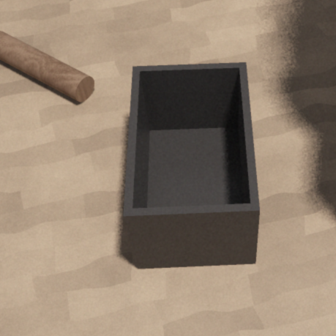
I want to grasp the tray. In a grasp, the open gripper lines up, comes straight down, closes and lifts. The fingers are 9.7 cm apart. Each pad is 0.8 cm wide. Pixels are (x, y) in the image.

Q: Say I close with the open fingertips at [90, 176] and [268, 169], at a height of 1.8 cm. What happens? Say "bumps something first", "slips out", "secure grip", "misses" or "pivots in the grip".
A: secure grip
